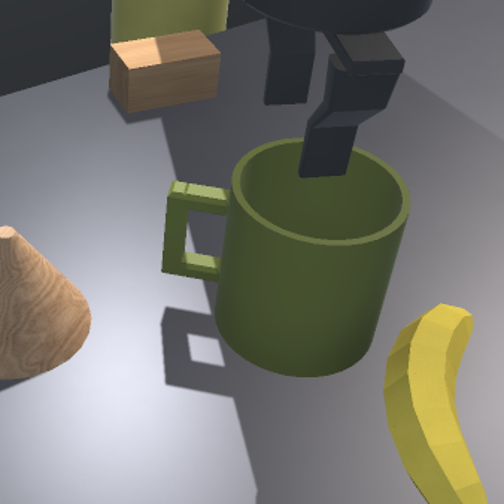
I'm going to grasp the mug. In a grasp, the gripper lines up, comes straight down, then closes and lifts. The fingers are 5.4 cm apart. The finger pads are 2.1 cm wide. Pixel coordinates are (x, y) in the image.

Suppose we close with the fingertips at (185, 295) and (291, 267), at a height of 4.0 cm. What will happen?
It's held firmly, and lifts cleanly.
